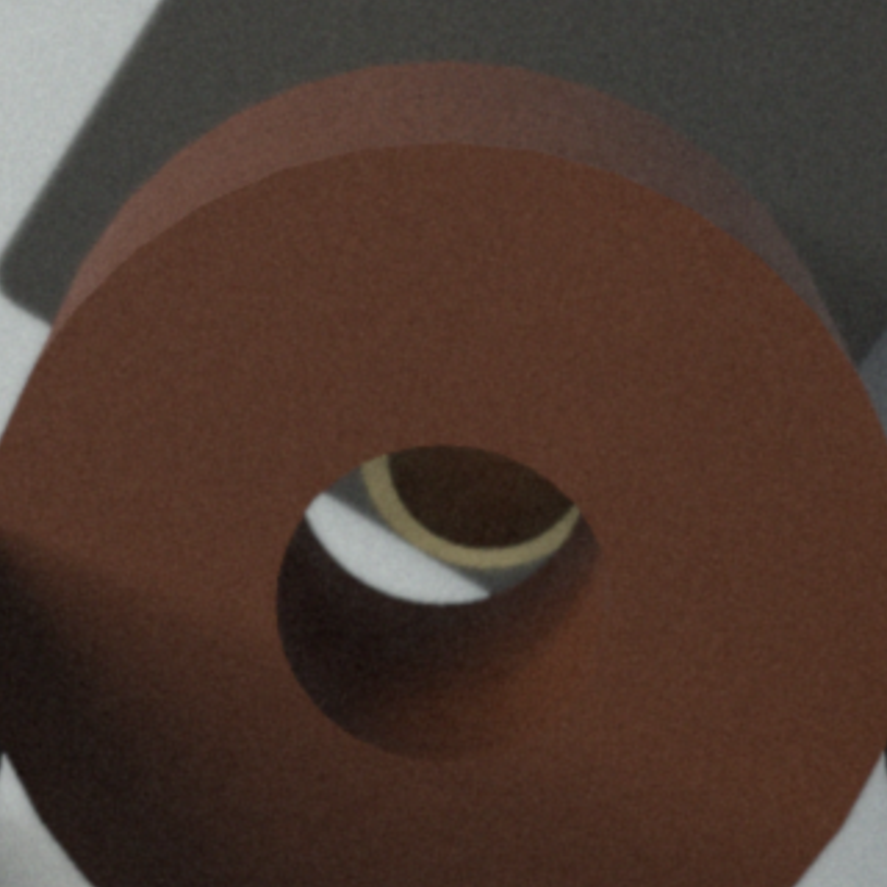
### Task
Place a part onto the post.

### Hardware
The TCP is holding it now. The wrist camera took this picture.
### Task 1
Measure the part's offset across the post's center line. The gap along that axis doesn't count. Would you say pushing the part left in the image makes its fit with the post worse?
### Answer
Yes
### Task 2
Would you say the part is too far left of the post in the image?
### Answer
Yes
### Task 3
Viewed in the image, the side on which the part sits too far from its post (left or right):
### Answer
Left
